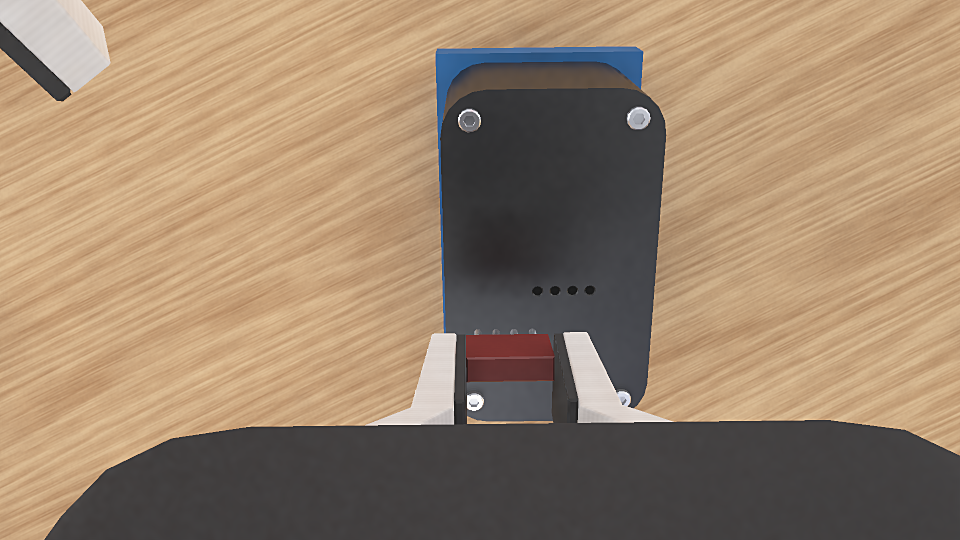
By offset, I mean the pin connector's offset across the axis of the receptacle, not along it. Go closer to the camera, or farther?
Closer.
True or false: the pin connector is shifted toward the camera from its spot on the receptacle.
False
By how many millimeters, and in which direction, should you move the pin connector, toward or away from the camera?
3 mm toward the camera
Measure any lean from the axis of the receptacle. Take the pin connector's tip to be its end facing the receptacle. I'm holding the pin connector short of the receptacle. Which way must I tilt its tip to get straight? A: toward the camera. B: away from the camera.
A
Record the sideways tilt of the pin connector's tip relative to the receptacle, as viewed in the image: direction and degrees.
Left, 2°
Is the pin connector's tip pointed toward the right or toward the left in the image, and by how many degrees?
Toward the left, 2°
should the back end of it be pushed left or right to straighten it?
left
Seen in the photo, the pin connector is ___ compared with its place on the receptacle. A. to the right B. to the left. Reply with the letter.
B
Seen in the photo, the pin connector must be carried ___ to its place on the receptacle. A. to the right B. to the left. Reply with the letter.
A
